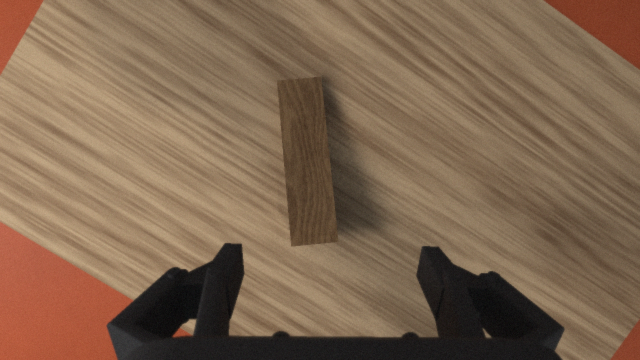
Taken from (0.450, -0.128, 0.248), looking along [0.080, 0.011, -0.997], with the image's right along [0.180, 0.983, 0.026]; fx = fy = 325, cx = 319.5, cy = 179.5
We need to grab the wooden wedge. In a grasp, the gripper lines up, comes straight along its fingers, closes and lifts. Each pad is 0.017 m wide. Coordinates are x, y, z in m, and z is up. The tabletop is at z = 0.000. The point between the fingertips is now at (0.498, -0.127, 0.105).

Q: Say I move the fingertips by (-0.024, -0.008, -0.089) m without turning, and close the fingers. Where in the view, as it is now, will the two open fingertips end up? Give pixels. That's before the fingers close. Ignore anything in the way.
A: (251, 189) and (361, 191)

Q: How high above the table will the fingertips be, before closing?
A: 0.016 m

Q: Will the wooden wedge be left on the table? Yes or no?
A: No
